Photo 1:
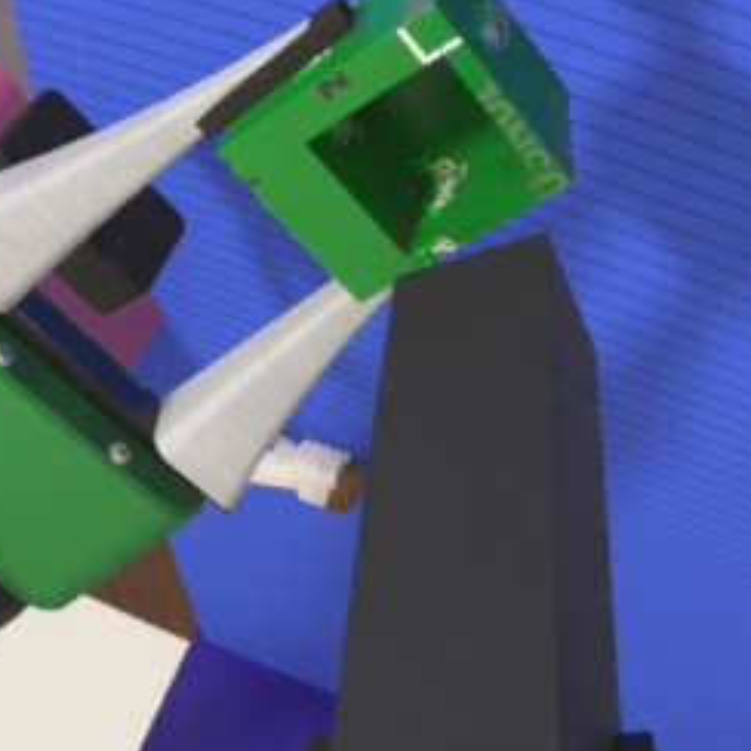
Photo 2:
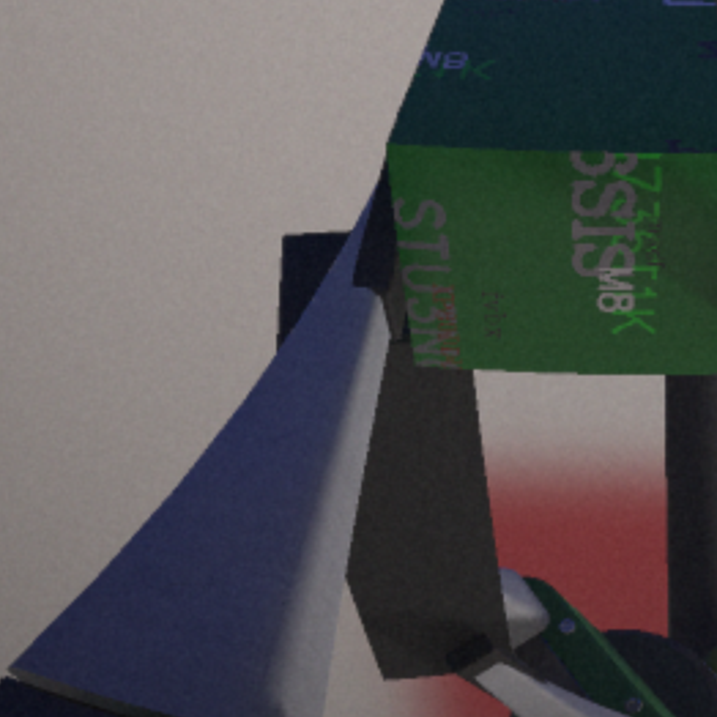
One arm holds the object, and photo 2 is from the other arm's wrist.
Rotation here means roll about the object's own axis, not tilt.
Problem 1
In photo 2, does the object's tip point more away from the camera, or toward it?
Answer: toward
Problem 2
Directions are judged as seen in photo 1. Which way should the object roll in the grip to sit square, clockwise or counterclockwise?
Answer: clockwise
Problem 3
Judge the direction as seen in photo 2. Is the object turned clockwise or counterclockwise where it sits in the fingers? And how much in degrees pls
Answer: 20° clockwise
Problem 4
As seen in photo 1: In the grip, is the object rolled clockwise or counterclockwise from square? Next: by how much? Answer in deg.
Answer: 20° counterclockwise
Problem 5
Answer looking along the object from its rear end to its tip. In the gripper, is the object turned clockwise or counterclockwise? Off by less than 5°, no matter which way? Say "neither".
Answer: counterclockwise
